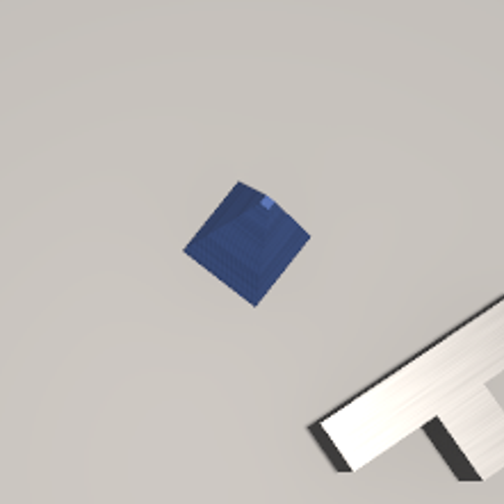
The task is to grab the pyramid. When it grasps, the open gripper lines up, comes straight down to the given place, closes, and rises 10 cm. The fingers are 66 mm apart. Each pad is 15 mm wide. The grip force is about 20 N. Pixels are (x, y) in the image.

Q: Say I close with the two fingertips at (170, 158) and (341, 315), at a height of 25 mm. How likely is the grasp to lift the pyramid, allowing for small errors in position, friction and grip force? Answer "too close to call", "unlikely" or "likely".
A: likely
